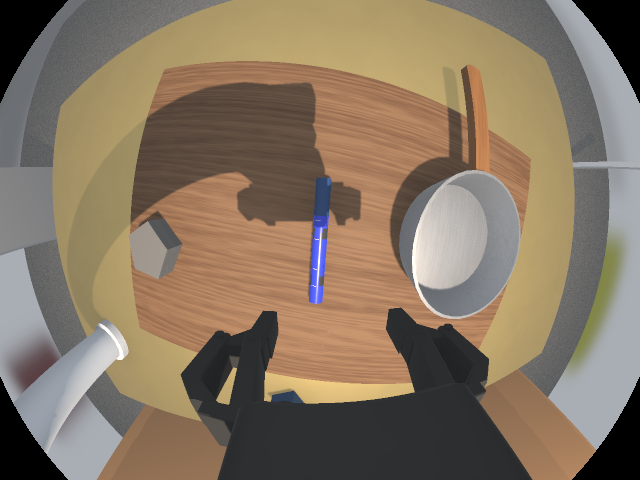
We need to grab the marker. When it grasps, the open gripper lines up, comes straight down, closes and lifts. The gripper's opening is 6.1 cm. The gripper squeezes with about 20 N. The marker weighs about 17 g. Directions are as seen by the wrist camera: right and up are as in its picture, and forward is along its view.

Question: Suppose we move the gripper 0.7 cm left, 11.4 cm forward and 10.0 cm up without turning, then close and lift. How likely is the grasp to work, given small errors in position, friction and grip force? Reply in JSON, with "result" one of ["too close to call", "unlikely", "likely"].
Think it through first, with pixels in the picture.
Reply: Open fingertips: (292, 188) and (348, 188)
Their height above the table: 0.7 cm
Way in: clear.
The fingers overlap it by 0.9 cm from their tips.
Width at the pads: 1.6 cm
Once gripped, the pads press on it head-on.
Weight: about 17 g
Center of mass: (319, 242), 5.9 cm horizontally from the middle of where it's gripped
The pads can hold that.
Answer: {"result": "likely"}

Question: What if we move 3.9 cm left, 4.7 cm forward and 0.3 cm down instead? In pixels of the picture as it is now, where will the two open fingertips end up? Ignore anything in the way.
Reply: (241, 301) and (318, 303)

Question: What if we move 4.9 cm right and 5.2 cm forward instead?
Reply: (353, 297) and (422, 292)

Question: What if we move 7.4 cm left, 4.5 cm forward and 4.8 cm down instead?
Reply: (208, 346) and (275, 353)

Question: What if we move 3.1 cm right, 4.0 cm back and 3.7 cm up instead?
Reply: (344, 262) and (484, 257)

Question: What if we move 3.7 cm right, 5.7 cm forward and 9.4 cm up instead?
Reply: (337, 178) and (408, 182)

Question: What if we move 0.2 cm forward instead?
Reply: (278, 320) and (386, 318)

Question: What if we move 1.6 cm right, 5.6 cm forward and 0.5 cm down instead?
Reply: (311, 302) and (385, 299)

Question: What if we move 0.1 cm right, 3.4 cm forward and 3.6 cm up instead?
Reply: (286, 253) and (375, 252)
